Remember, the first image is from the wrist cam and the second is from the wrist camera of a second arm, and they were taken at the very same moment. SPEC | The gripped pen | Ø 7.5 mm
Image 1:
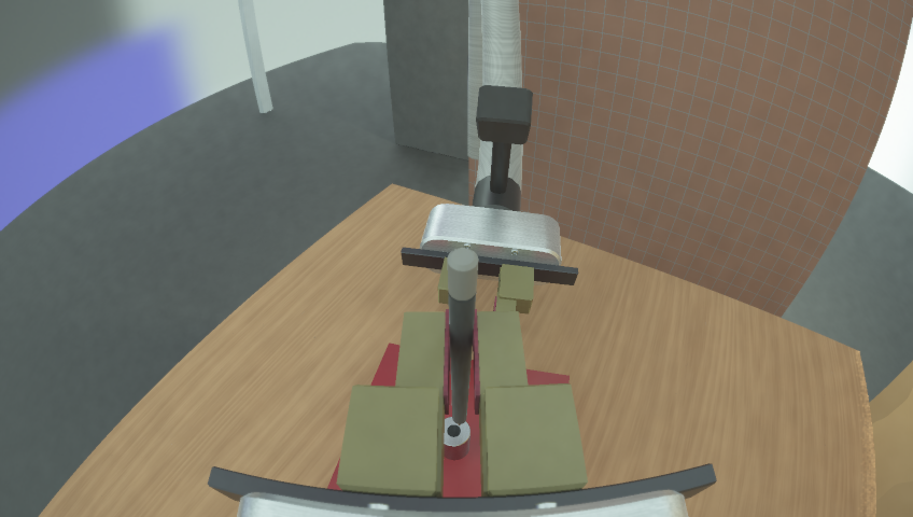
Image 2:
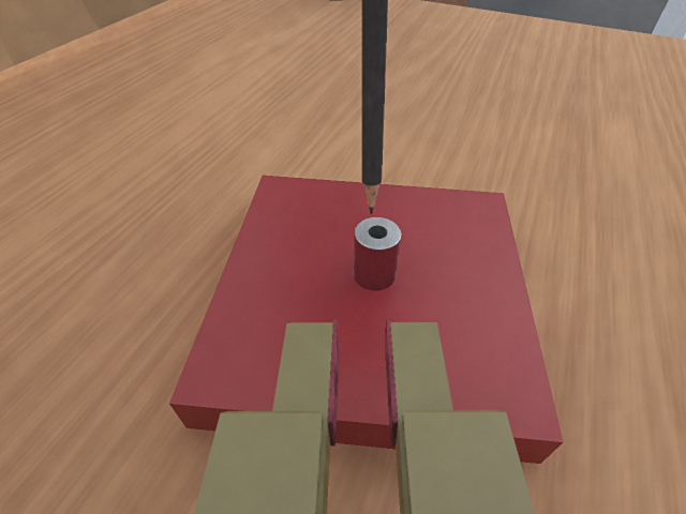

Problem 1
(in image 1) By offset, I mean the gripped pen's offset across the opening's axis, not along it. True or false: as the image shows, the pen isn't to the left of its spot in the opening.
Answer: True
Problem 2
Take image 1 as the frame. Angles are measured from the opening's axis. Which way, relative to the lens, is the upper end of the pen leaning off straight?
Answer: Toward the lens
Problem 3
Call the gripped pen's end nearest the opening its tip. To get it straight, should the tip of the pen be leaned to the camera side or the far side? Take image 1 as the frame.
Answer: Lean it 7.5° to the camera side.
